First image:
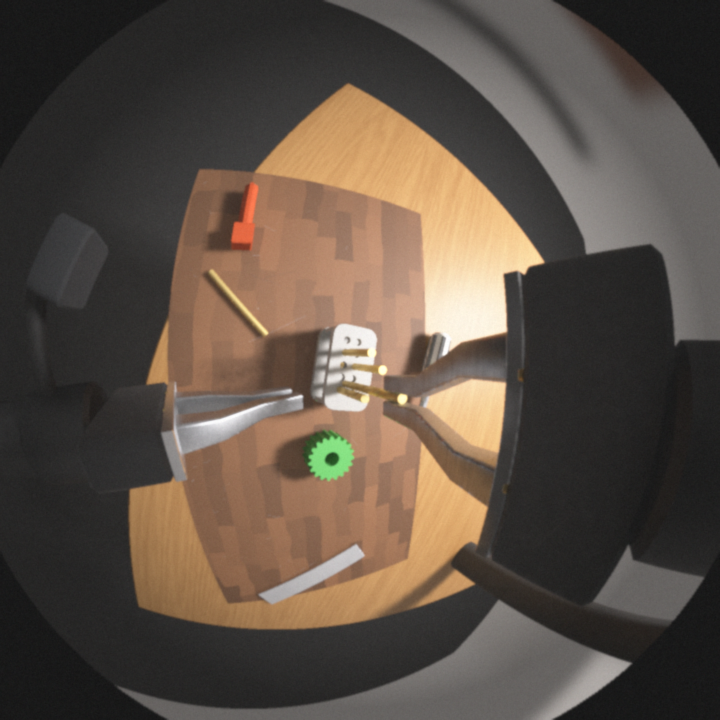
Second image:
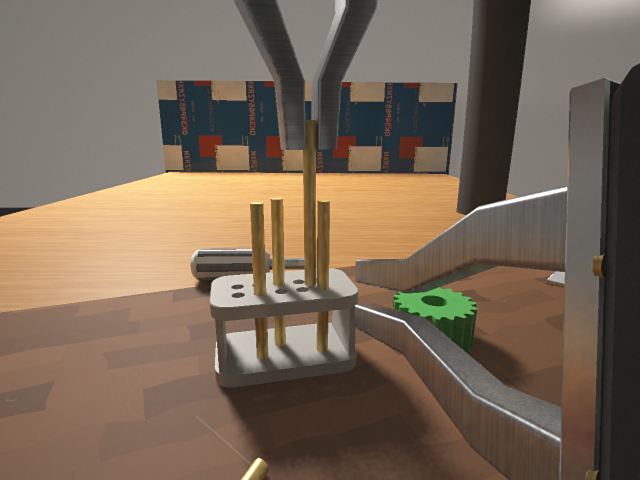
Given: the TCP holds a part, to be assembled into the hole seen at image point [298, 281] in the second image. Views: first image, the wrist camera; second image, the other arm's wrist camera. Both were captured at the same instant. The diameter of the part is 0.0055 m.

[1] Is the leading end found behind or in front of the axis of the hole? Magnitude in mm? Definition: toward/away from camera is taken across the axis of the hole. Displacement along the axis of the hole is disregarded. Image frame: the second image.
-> in front, 6 mm
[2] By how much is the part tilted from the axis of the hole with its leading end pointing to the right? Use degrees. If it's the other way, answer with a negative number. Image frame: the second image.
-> 0
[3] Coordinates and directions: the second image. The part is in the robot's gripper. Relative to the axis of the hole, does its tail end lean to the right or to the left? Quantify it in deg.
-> 0°
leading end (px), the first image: (345, 383)
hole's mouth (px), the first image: (353, 378)
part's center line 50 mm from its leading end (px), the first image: (379, 392)
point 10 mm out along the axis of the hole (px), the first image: (358, 380)
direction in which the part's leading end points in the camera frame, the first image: [-0.45, -0.02, 0.89]
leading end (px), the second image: (310, 283)
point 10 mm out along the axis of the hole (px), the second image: (298, 262)
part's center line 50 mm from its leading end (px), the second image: (309, 175)
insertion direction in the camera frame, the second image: [-0.01, 0.96, 0.27]
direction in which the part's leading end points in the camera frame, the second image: [0.00, 0.96, 0.27]
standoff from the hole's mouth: 1 mm
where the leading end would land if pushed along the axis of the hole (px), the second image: (310, 286)
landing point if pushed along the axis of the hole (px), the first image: (344, 383)
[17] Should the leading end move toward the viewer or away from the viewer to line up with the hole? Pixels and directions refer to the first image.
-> away
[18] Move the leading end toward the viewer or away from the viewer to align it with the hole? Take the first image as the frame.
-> away
